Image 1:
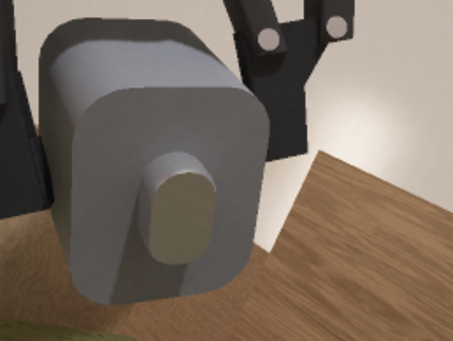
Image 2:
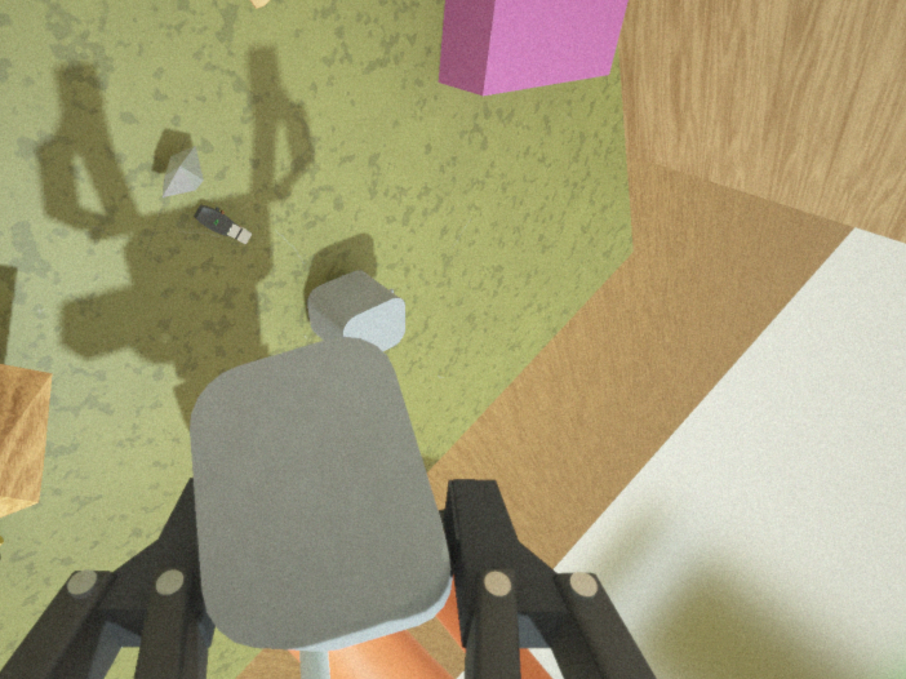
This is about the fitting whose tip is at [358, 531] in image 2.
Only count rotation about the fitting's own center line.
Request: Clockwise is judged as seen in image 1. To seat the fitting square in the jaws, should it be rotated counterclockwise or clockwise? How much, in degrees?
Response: 14.8° counterclockwise
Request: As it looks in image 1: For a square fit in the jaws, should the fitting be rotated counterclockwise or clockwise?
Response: Counterclockwise
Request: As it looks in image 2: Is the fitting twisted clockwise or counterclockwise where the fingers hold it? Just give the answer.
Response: Counterclockwise
